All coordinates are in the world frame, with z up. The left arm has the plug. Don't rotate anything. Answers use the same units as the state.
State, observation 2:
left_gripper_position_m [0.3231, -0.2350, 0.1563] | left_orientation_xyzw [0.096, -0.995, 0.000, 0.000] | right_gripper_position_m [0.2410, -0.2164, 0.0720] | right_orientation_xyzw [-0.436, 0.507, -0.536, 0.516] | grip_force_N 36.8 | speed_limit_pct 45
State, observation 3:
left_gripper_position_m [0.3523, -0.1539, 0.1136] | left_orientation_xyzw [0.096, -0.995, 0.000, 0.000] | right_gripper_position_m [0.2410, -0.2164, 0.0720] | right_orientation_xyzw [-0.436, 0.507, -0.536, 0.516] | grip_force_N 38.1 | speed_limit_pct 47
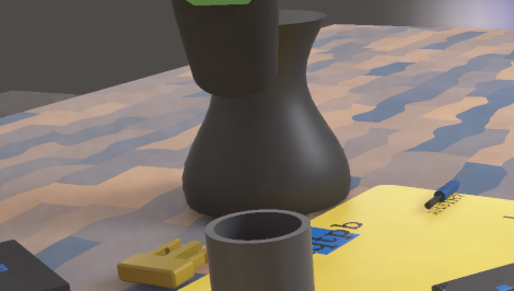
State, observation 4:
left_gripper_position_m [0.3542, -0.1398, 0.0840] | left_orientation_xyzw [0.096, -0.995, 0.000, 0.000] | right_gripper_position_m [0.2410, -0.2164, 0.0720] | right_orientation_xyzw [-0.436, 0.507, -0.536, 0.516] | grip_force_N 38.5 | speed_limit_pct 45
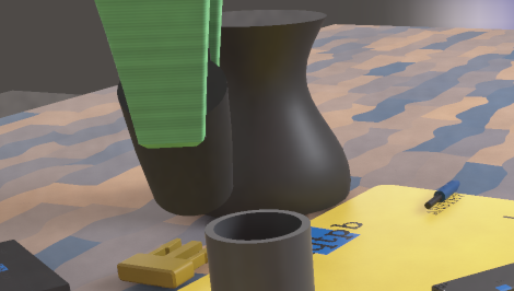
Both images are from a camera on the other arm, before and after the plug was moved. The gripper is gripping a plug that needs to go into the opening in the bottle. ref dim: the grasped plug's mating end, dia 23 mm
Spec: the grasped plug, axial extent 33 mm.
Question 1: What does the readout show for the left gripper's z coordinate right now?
0.0840 m

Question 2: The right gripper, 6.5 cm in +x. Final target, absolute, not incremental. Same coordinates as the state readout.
[0.3060, -0.2164, 0.0720]
